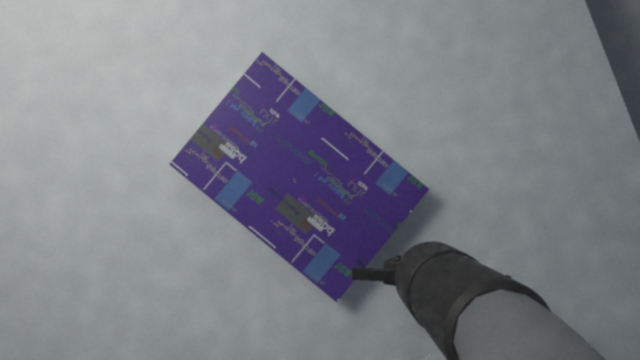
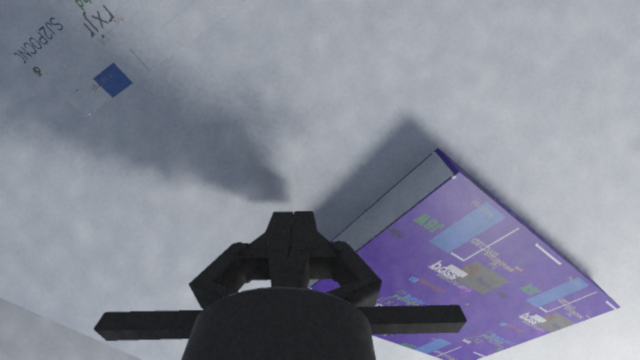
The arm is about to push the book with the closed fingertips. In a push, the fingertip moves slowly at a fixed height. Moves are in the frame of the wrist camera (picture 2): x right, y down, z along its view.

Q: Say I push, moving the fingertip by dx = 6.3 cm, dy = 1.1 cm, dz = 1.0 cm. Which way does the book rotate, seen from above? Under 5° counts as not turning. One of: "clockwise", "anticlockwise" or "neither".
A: clockwise

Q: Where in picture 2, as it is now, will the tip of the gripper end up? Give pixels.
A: [411, 239]

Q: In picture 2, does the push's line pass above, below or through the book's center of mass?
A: Above it
